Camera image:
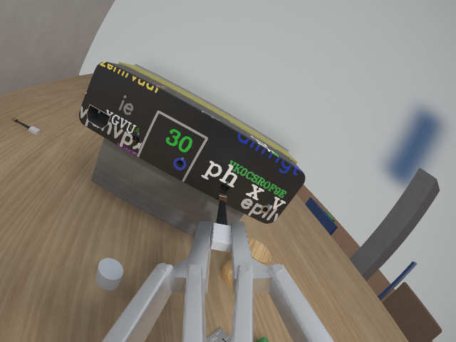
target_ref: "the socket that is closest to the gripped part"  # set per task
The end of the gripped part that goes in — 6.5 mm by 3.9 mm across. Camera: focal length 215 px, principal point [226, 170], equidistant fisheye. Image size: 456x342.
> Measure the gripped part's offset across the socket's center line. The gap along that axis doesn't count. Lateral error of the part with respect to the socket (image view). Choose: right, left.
Left
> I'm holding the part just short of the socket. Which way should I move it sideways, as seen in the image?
Right.
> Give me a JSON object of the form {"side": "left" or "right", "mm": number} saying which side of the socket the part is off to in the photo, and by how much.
{"side": "left", "mm": 1.2}
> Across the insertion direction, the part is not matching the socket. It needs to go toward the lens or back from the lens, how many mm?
Toward the lens, 6.4 mm.
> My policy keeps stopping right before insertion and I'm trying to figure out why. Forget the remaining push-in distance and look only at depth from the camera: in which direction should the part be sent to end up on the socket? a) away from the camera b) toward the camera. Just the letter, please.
b
